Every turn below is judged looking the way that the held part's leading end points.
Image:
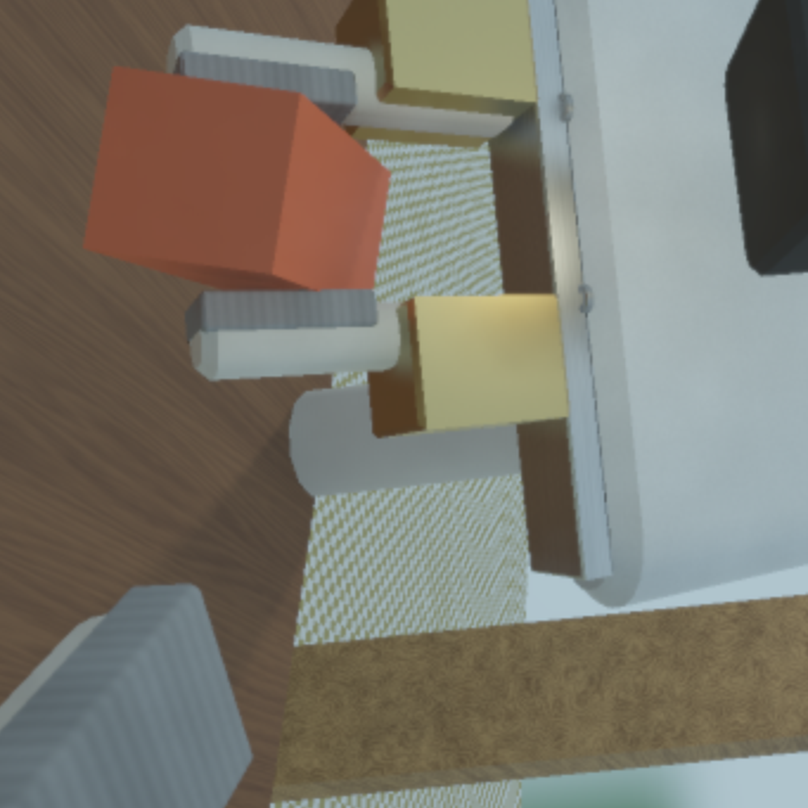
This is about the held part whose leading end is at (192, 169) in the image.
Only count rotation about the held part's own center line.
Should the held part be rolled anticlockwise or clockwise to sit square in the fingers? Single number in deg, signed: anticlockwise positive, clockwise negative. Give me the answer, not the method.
-14

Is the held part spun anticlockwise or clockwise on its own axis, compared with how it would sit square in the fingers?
Anticlockwise
